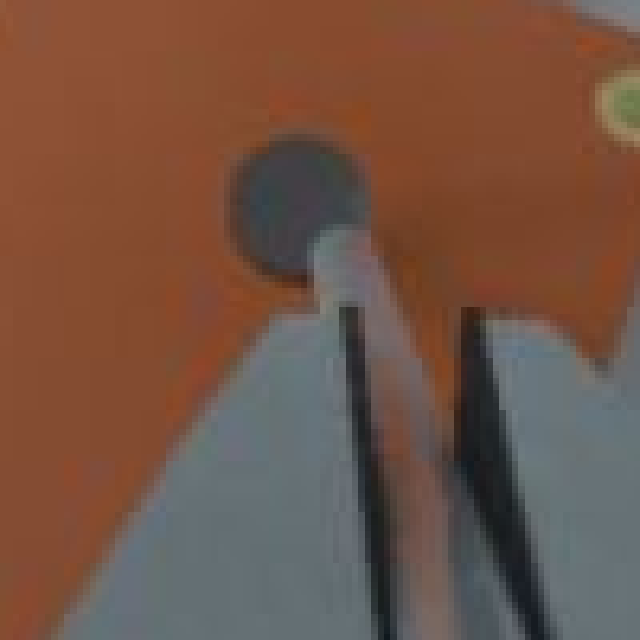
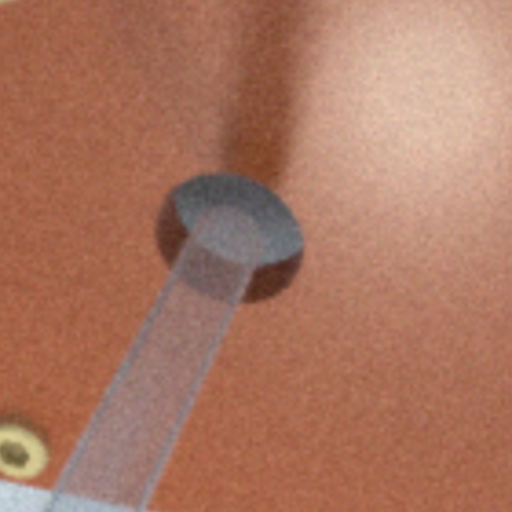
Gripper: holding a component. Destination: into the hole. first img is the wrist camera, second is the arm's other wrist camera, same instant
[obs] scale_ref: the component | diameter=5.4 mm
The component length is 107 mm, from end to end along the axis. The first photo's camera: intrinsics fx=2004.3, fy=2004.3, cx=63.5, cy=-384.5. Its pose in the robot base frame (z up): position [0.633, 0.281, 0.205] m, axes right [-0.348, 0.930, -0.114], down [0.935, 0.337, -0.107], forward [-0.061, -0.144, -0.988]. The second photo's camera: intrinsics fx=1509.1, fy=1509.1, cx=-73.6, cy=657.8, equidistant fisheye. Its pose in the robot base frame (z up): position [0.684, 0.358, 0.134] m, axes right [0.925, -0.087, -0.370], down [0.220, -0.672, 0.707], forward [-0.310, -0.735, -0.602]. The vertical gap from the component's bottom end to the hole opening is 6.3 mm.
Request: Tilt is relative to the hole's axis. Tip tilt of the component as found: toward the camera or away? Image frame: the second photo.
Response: As found, the tip is tilted 2° away from the camera.
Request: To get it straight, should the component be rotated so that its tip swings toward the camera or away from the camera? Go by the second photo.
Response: Toward the camera
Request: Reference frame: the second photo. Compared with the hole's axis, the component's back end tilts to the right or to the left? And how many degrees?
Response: 1 degree left
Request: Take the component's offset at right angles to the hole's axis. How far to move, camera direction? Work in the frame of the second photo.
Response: 4.4 mm away from the camera.
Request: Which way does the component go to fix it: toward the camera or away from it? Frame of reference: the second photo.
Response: Away from the camera, 4.4 mm.
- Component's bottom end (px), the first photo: [343, 261]
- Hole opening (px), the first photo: [300, 211]
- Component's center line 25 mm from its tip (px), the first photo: [368, 340]
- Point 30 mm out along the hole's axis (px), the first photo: [301, 291]
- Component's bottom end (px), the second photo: [229, 238]
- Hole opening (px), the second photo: [228, 239]
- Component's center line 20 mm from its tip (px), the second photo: [159, 379]
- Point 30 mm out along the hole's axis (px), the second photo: [127, 467]
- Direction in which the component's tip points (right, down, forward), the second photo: [0.38, -0.68, 0.63]
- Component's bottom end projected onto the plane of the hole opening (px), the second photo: [246, 198]
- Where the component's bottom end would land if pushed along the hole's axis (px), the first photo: [341, 245]
